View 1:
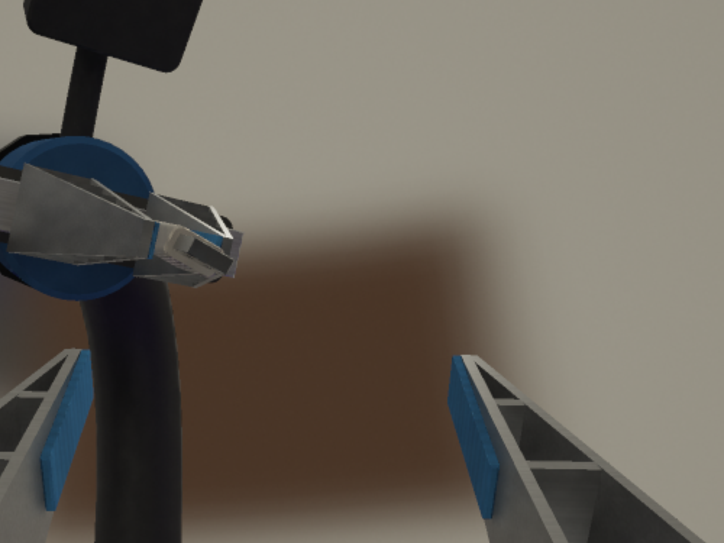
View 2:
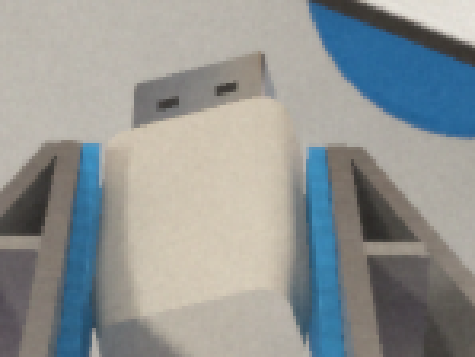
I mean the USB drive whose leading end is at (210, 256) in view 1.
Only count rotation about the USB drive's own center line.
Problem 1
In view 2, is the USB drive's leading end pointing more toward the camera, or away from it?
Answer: Away

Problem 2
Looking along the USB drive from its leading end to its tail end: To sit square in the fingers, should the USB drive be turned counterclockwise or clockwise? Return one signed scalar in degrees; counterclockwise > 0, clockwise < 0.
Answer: 17.2
